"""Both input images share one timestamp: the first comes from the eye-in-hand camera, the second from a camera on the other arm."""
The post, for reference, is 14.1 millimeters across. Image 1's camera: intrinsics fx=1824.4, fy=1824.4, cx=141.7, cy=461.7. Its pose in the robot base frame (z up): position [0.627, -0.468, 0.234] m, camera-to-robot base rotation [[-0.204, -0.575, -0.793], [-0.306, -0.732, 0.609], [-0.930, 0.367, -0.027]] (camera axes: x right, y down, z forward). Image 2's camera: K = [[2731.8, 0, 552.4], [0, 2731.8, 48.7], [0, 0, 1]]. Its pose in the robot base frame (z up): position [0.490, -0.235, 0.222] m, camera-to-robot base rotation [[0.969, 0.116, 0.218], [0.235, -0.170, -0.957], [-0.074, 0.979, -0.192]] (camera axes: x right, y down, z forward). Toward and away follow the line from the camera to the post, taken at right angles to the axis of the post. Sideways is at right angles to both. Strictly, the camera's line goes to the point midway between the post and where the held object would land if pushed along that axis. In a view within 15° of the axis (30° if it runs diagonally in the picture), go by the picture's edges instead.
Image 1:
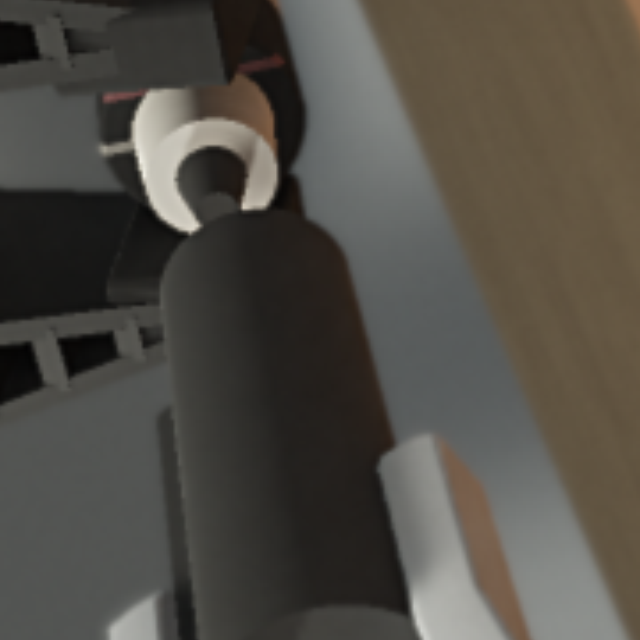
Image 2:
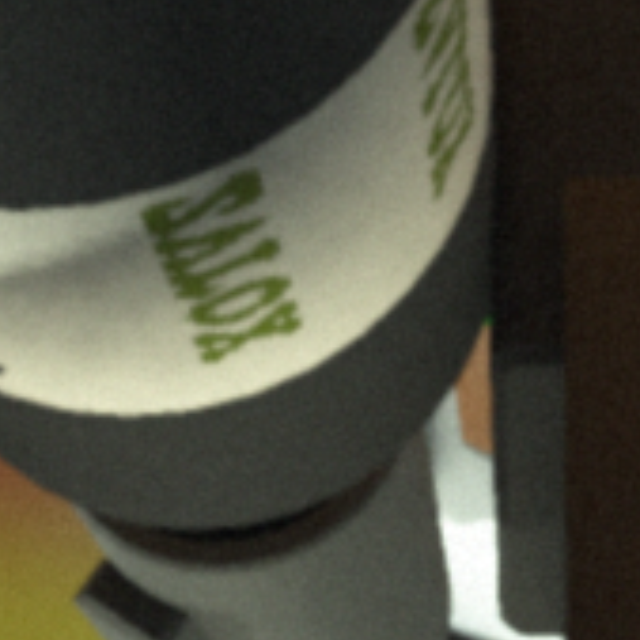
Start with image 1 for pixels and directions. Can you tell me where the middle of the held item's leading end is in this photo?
[255, 289]
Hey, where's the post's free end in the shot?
[217, 212]
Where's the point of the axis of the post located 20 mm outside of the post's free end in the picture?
[237, 334]
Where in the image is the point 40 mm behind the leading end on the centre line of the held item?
[312, 593]
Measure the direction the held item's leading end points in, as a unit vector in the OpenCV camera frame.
[-0.06, -0.63, 0.78]
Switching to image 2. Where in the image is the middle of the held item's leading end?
[224, 382]
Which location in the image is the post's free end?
[252, 365]
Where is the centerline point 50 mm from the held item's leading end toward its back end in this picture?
[313, 601]
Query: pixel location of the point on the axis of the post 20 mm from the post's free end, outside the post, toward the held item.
[294, 480]
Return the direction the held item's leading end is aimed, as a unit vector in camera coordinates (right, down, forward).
[0.00, -0.38, -0.92]
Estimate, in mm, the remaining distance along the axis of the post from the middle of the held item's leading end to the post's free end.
10.3 mm
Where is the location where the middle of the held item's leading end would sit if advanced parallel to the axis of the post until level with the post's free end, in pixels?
[197, 315]
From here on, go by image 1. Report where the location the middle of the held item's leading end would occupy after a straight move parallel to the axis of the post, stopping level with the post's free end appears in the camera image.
[244, 229]
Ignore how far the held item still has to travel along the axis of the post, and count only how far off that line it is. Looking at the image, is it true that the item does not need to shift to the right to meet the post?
Yes
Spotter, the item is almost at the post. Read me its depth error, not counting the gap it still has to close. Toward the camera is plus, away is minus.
-2.4 mm
